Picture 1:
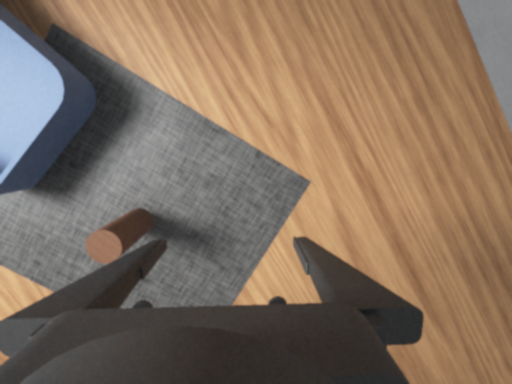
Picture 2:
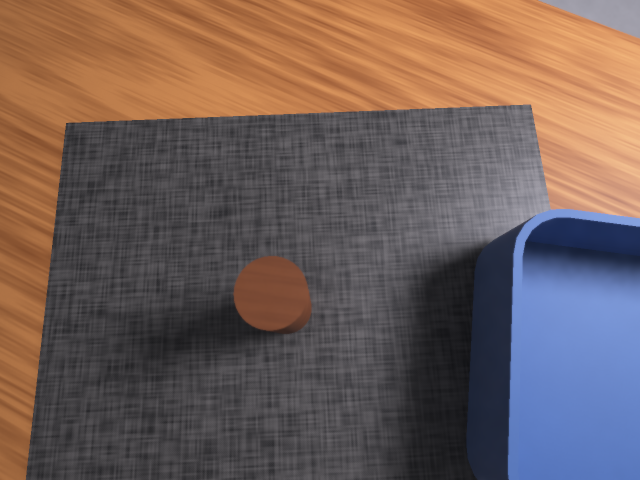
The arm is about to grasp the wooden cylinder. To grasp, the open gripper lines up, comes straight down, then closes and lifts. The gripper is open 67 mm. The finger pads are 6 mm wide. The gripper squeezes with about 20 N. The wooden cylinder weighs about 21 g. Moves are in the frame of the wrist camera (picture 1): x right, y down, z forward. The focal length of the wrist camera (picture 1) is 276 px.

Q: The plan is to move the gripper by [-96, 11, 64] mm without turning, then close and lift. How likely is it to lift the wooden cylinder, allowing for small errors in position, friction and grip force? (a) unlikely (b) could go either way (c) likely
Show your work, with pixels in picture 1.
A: Open fingertips: [67, 242] and [156, 240]
Their height above the table: 56 mm
Way in: clear.
The fingers overlap it by 13 mm from their tips.
Width at the pads: 25 mm
Once gripped, the pads press on it head-on.
Weight: about 21 g
Center of mass: [124, 232], 1 mm horizontally from the middle of where it's gripped
The pads can hold that.
Answer: c
